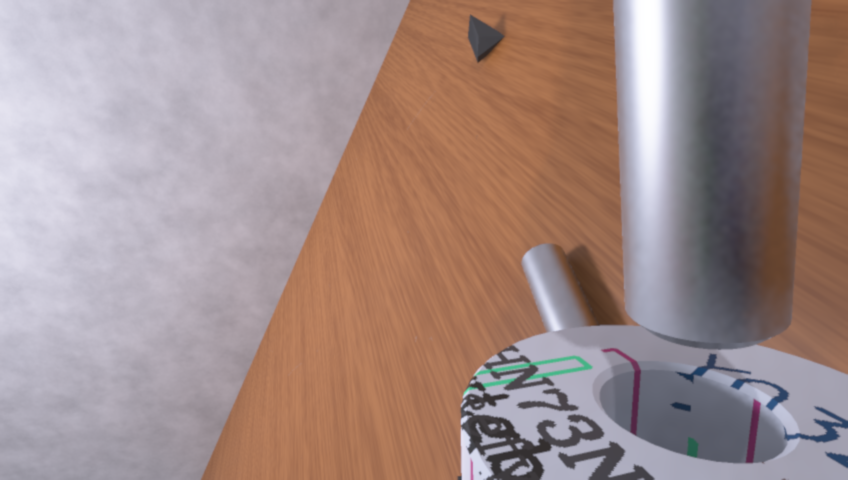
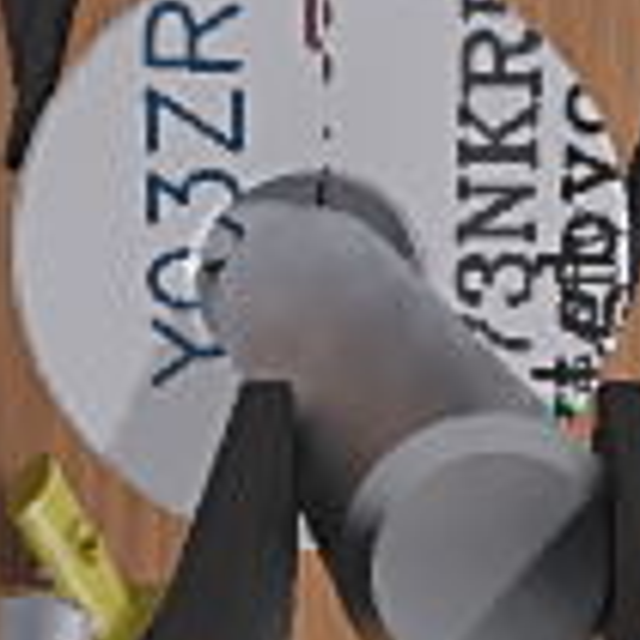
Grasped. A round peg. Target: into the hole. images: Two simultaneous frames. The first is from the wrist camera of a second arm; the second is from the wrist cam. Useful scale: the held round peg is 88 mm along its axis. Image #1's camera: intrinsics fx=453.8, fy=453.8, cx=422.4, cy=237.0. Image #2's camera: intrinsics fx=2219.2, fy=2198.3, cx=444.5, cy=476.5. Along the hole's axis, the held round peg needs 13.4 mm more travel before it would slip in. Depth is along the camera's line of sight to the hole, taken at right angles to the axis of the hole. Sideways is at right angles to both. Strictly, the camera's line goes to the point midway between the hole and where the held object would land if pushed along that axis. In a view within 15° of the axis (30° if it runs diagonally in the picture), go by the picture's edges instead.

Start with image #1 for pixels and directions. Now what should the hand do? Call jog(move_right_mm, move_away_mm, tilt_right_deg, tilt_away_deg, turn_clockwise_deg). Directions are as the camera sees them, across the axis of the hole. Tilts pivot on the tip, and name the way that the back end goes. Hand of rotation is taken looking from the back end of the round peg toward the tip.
jog(-0.9, 0.8, 4, 6, 0)
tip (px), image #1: [701, 321]
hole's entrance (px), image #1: [686, 402]
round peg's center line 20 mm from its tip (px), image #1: [702, 182]
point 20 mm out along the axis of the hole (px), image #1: [698, 274]
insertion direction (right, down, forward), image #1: [0.03, 0.98, 0.21]
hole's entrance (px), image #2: [308, 285]
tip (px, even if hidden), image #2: [309, 300]
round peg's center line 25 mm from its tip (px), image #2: [346, 354]
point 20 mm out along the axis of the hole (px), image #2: [311, 327]
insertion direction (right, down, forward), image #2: [-0.07, -0.29, 0.95]
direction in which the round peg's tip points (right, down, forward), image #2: [-0.19, -0.27, 0.94]
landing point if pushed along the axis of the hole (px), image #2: [308, 274]
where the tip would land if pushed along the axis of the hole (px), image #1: [693, 406]
